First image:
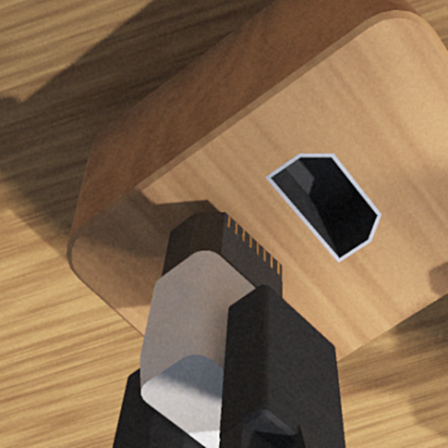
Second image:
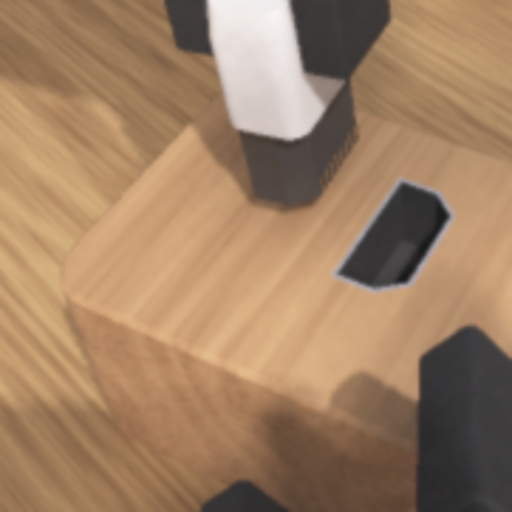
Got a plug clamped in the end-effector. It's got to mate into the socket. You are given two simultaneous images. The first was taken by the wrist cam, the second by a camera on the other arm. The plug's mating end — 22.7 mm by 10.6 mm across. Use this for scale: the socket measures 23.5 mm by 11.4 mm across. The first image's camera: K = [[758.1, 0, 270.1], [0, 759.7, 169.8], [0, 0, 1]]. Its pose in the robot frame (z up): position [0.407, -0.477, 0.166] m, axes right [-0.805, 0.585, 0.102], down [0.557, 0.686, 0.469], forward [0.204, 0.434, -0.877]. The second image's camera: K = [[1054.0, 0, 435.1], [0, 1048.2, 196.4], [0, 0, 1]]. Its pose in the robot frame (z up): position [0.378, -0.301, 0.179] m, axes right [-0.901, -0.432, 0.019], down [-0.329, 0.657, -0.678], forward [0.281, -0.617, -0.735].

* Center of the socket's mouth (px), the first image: [330, 203]
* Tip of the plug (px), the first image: [233, 253]
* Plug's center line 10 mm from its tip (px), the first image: [230, 287]
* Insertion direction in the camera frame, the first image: [-0.10, -0.47, 0.88]
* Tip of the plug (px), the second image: [312, 162]
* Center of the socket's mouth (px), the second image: [400, 237]
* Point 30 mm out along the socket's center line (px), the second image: [398, 105]
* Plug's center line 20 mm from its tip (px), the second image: [295, 69]
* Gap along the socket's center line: 4.3 mm
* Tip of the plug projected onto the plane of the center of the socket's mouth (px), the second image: [314, 179]
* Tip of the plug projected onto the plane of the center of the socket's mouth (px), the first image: [231, 240]
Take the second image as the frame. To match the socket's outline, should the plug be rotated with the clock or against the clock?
with
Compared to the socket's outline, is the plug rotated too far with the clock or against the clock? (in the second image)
against
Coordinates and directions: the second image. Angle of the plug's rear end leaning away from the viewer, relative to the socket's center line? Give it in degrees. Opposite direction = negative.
5
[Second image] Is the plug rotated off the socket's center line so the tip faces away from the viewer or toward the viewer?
Toward
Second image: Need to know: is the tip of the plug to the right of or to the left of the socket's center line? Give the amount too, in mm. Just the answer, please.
14.2 mm left
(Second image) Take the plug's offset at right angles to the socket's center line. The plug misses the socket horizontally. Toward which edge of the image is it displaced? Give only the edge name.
left
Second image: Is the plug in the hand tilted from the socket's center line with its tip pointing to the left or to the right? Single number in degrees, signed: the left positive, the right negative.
-4
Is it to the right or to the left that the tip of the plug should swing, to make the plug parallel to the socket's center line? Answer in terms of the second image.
Left
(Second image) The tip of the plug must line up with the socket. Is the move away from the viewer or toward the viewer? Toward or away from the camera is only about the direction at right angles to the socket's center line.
Toward
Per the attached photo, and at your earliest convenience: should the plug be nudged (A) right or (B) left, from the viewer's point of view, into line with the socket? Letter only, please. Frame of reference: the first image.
A
